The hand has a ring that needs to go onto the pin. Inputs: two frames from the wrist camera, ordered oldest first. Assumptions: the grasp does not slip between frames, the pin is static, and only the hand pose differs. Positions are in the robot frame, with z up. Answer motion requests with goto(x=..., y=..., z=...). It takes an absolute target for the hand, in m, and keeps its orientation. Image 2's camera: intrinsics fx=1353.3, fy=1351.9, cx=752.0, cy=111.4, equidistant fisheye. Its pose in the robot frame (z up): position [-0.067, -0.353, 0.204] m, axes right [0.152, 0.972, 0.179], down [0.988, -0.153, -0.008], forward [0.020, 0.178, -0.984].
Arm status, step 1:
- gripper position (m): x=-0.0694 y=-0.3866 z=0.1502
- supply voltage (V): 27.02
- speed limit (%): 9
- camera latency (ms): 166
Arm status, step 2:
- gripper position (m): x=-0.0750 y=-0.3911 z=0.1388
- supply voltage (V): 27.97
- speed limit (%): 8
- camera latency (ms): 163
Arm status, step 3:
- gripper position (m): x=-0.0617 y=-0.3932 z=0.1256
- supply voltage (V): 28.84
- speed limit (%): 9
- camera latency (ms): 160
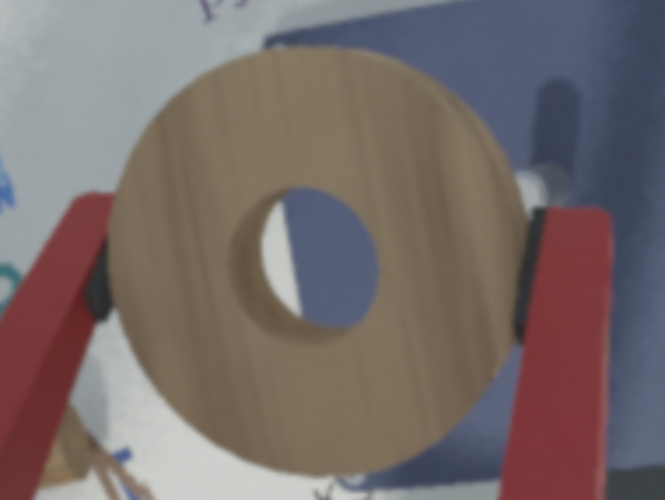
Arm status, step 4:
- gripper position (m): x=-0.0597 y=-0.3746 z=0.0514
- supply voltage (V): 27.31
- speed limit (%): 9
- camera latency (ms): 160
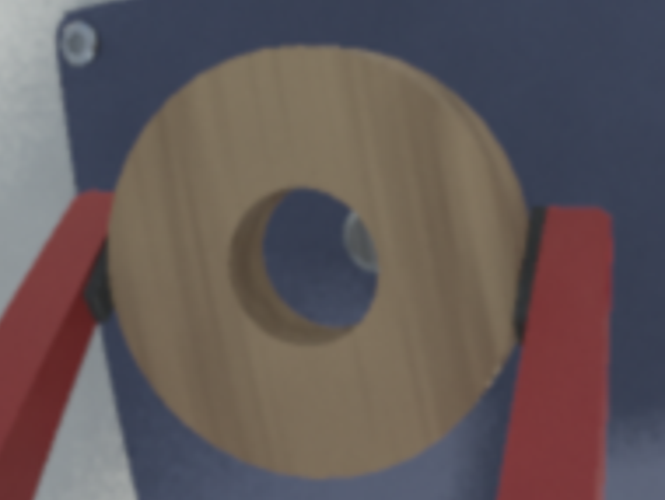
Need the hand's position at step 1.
x=-0.0694 y=-0.3866 z=0.1502
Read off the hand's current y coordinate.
-0.3746 m
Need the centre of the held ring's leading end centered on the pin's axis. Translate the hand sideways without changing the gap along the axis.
goto(x=-0.0600, y=-0.3733, z=0.0517)
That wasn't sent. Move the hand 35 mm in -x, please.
goto(x=-0.0947, y=-0.3746, z=0.0514)
